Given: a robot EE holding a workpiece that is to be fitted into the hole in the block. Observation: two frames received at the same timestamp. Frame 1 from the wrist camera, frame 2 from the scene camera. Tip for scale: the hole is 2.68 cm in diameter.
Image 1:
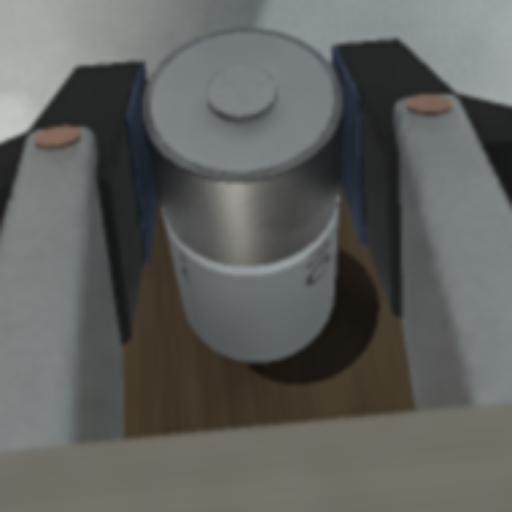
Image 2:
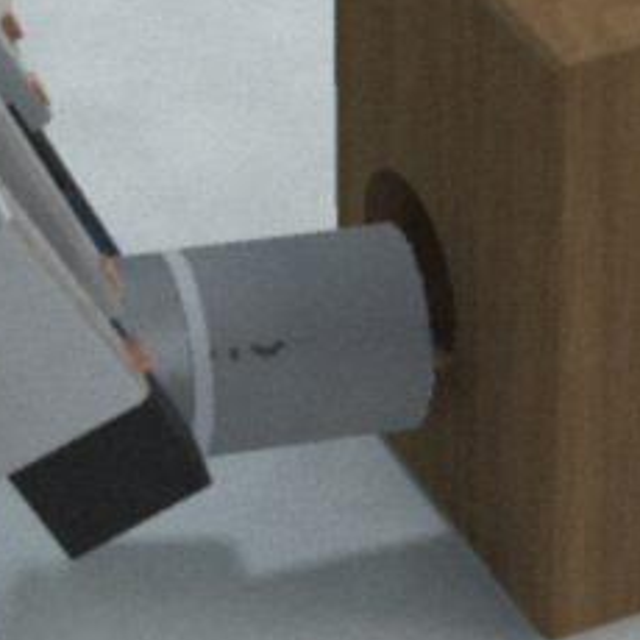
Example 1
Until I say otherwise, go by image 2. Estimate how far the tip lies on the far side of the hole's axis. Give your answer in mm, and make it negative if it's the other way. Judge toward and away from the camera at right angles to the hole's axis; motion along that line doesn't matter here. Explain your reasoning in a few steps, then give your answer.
Image 2: tip at [402, 325], hole at [408, 270]
Image 1: tip at [258, 288], hole at [301, 308]
Let g be the gap along the axis, d the offset away from image 2's camera, and s the offset downward in image 2
s ≈ 6.5 mm
In image 2 it looks 2.6 mm out along the axis: 0.93 g + 0.36 d = 2.6
In image 1 it looks -6.1 mm across the axis (right is positive): 0.85 d - 0.53 s = -6.1
Solving: g = 4.0 mm, d = -3.1 mm
Final answer: -3.1

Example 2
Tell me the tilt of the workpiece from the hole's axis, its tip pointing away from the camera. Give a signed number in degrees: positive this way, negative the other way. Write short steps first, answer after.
If it were straight, the workpiece would be seen about 70° from end-on
It's seen about 74° from end-on
Its rear end leans 74 - 70 = 4° away from the camera, so its tip points toward the camera
Final answer: -4

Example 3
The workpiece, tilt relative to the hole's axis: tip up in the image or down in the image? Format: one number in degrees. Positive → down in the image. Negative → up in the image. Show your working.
Tip at [402, 325]
30 mm back along its center line: [170, 355]
If it were straight, that would be at [182, 388]
The difference has a component of 34.6 px up in the image
At about 8.15 px/mm, that's 34.6 / 8.15 = 4.2 mm
Its rear end leans asin(4.2 / 30) = 8° that way, so its tip points down in the image
Final answer: 8
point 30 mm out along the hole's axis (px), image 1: [268, 206]
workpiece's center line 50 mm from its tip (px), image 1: [242, 96]
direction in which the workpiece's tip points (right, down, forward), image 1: [0.04, 0.69, 0.72]
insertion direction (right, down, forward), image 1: [0.20, 0.71, 0.68]
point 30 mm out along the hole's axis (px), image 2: [190, 331]
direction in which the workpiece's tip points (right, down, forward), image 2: [0.95, -0.11, 0.29]
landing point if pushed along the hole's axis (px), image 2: [431, 316]
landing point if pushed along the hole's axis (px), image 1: [262, 300]
